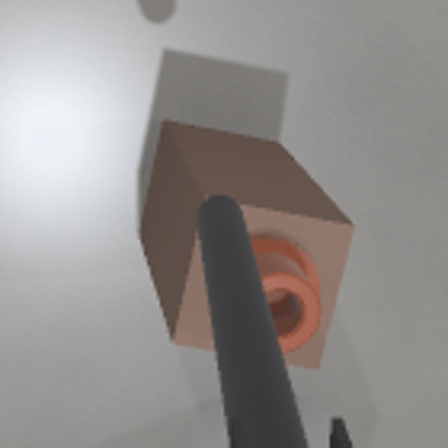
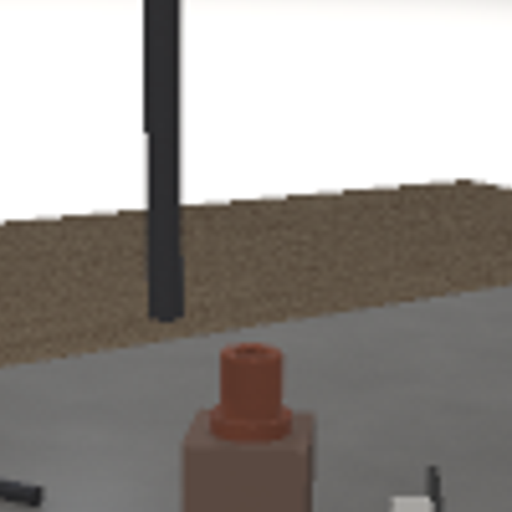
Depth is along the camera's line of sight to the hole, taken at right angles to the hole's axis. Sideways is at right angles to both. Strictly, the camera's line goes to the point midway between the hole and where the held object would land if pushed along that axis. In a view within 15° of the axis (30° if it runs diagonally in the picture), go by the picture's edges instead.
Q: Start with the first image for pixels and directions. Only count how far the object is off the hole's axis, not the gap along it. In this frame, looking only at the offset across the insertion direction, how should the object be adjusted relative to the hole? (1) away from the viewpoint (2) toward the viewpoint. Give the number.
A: 1

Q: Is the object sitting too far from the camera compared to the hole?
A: No

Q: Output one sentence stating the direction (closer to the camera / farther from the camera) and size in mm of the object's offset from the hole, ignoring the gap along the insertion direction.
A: The object is 19.2 mm closer to the camera.

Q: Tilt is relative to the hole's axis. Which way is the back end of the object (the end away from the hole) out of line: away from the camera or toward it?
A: Toward it

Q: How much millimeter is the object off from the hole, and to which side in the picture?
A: 0.7 mm to the left

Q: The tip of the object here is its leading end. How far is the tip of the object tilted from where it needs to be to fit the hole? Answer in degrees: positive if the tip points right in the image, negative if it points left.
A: +4°

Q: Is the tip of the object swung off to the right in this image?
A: Yes.

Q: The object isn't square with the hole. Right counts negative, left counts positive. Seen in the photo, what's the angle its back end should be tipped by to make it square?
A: -4°
